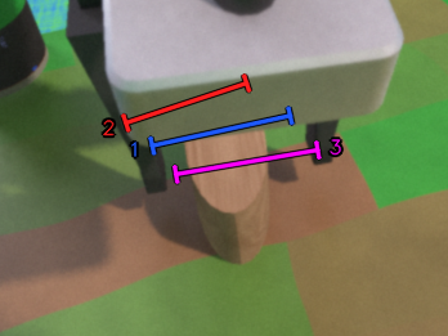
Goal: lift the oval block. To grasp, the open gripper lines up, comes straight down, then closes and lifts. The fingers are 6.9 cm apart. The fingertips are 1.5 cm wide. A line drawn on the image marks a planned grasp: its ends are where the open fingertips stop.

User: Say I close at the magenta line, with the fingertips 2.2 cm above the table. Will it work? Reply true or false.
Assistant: true
